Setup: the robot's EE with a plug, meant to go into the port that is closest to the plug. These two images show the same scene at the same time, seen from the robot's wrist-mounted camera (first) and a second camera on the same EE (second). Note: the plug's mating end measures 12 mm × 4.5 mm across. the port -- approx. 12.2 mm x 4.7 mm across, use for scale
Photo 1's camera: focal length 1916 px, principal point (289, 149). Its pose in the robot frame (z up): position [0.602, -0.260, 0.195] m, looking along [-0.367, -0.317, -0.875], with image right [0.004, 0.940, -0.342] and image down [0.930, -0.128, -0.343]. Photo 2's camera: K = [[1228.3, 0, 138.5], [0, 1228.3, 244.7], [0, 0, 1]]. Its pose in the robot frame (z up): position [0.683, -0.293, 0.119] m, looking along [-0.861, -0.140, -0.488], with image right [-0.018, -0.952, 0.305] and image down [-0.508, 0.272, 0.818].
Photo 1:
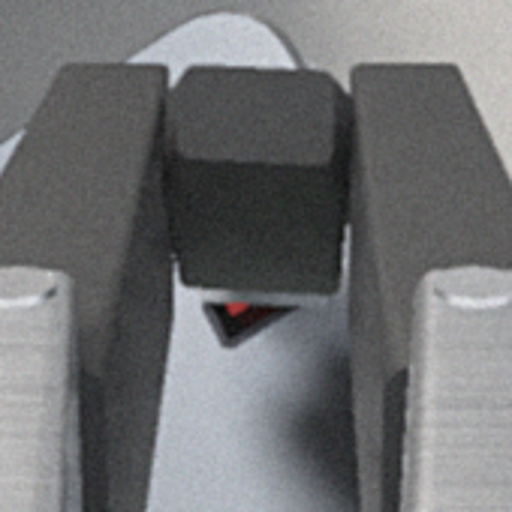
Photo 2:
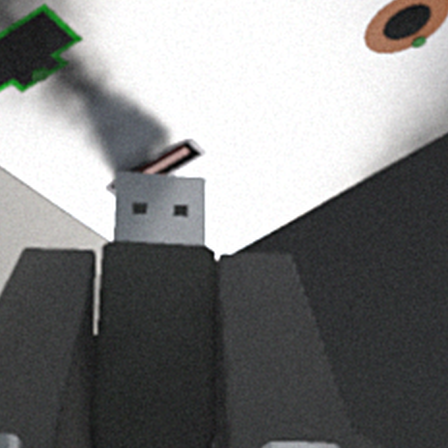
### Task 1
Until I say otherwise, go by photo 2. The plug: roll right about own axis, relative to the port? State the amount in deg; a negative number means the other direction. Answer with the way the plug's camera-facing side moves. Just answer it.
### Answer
31.1
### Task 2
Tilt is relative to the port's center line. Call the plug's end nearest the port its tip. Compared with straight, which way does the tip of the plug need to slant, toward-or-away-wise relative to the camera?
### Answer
Toward the camera
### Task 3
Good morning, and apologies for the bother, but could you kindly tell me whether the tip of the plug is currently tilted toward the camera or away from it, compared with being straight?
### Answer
Away
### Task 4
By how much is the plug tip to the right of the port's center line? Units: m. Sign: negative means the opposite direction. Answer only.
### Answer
0.0000
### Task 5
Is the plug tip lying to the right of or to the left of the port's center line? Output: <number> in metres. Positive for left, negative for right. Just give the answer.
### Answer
0.0000
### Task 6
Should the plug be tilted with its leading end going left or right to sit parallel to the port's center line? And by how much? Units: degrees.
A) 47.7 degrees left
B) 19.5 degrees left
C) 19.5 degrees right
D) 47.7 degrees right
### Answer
B
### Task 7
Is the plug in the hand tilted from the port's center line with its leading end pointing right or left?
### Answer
right
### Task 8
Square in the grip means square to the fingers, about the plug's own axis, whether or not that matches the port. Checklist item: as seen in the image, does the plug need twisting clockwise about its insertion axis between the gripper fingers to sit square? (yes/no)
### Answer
No
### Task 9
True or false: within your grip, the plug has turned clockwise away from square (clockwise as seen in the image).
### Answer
True
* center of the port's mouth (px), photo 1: (271, 288)
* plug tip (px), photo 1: (263, 282)
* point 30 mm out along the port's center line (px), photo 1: (143, 185)
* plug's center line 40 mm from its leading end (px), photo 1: (257, 125)
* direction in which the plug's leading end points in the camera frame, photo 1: [0.00, 0.36, 0.93]
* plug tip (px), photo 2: (160, 182)
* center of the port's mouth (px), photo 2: (155, 170)
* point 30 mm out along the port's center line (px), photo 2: (232, 365)
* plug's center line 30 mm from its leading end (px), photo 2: (153, 390)
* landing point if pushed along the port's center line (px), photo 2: (155, 170)
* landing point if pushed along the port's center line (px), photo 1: (271, 288)
